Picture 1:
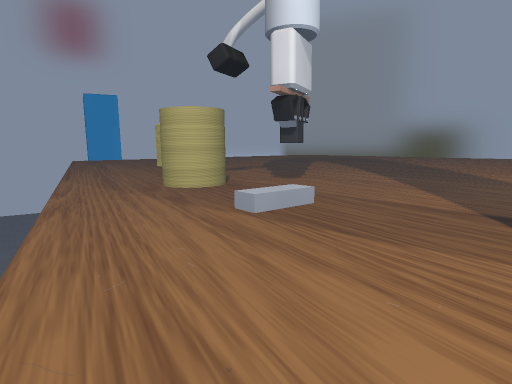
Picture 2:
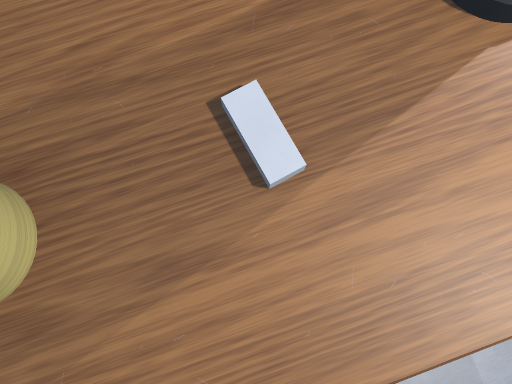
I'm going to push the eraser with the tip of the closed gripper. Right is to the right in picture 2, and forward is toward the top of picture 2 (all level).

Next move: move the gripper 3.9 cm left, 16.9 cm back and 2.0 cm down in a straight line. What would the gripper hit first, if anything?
The mug
